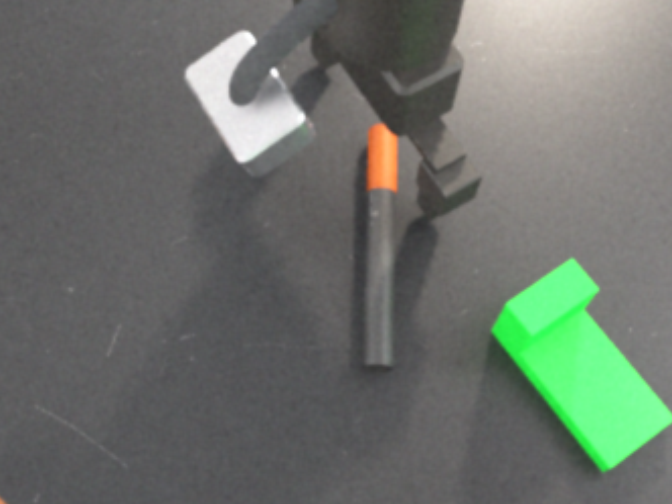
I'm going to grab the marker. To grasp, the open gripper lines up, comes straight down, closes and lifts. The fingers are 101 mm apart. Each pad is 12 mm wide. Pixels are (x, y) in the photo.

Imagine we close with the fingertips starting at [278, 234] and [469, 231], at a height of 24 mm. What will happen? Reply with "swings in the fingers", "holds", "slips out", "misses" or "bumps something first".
misses
